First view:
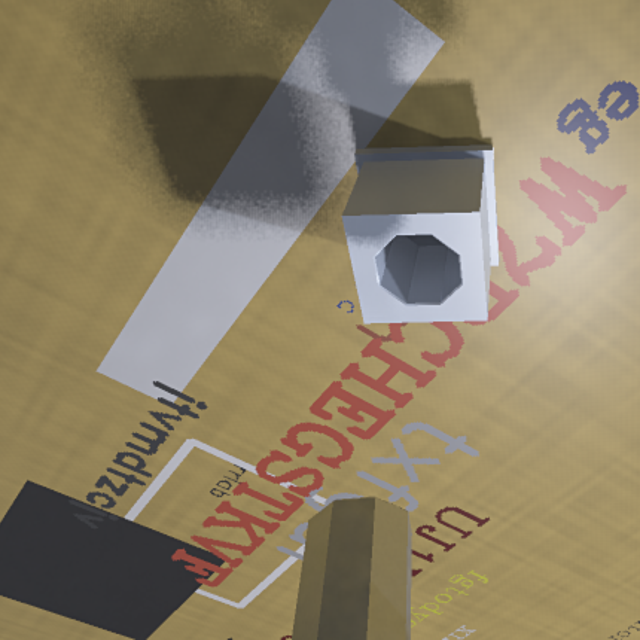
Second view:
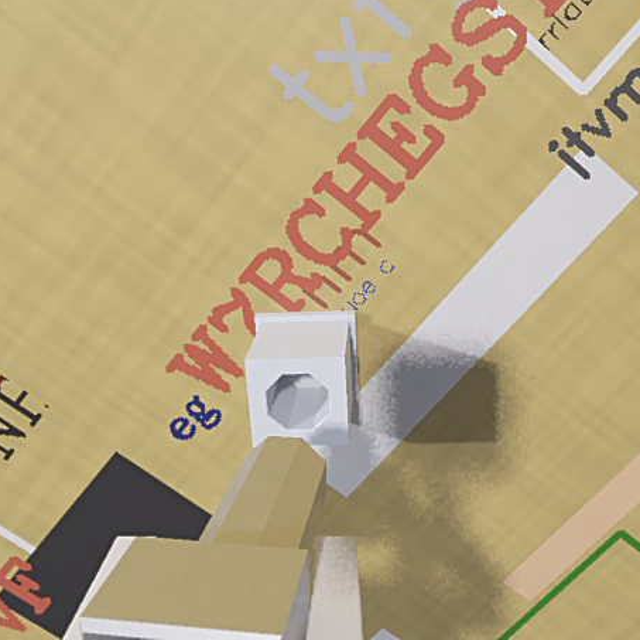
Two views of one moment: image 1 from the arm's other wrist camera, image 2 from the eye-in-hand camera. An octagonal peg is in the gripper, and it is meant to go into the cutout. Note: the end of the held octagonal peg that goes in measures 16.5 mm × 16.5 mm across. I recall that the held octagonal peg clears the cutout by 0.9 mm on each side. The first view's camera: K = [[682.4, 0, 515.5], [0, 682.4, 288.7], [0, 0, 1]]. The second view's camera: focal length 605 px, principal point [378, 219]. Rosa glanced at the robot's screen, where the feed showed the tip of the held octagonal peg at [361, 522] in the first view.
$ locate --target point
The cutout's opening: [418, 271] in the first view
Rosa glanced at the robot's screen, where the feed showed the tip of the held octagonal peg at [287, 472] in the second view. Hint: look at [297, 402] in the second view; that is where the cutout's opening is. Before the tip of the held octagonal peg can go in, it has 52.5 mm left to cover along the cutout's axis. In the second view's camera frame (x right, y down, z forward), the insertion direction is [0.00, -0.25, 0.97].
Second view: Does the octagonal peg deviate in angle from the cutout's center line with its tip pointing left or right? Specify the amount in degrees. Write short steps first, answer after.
Tip at [287, 472]
30 mm back along its center line: [238, 587]
If it were straight, that would be at [258, 599]
The difference has a component of 22.5 px left
At about 6.48 px/mm, that's 22.5 / 6.48 = 3.5 mm
Its back end leans asin(3.5 / 30) = 7° that way, so its tip points right
=> right, 7 degrees
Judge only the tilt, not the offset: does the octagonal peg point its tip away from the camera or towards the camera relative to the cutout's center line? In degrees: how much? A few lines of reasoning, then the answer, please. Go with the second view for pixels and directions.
If it were straight, the octagonal peg would be seen about 38° from end-on
It's seen about 36° from end-on
Its back end leans 38 - 36 = 2° towards the camera, so its tip points away from the camera
=> away, 2 degrees
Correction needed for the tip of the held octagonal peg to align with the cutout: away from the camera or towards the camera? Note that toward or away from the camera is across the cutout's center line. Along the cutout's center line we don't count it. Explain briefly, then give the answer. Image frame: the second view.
The second view: tip at [287, 472], cutout at [297, 402]
The first view: tip at [361, 522], cutout at [418, 271]
Let g be the gap along the axis, d the offset away from the second view's camera, and s the offset to the right in the second view
s ≈ 1.2 mm
In the second view it looks 13.5 mm out along the axis: 0.53 g + 0.85 d - 0.01 s = 13.5
In the first view it looks 44.4 mm out along the axis: 0.58 g - 0.81 d + 0.01 s = 44.4
Solving: g = 52.8 mm, d = -17.0 mm
=> away
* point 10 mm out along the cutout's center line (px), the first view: [413, 298]
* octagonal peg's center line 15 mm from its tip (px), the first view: [355, 609]
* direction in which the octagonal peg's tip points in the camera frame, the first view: [-0.10, -0.64, 0.76]
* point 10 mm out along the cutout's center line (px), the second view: [293, 422]
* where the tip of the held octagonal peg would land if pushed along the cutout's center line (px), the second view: [313, 352]
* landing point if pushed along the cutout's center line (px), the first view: [402, 328]
